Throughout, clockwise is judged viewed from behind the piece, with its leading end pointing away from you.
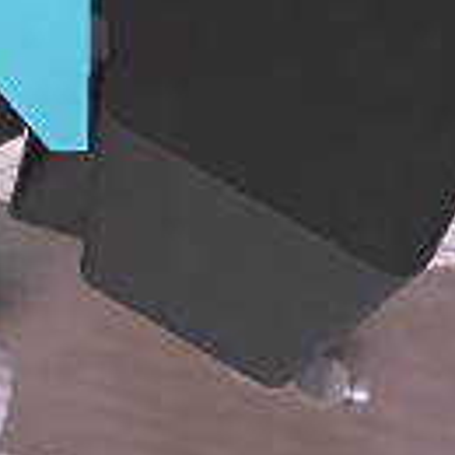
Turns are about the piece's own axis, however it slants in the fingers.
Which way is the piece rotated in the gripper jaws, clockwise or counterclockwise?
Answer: Clockwise
